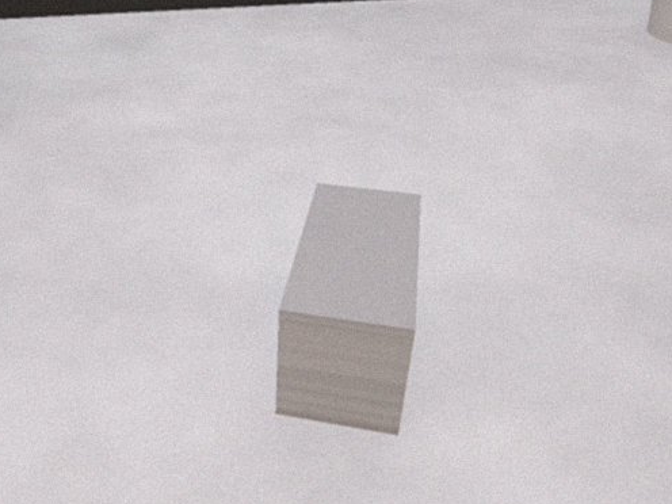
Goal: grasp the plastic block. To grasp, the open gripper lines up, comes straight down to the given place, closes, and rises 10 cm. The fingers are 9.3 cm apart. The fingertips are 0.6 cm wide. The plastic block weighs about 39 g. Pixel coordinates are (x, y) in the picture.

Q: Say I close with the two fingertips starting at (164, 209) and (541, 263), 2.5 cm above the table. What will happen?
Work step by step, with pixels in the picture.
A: Way in: clear.
The fingers overlap it by 0.5 cm from their tips.
Width at the pads: 2.7 cm
Once gripped, the pads press on it about 5° from head-on.
Weight: about 39 g
Center of mass: (353, 296), 1.0 cm horizontally from the middle of where it's gripped
The pads can hold that.
Answer: It's held firmly, and lifts cleanly.
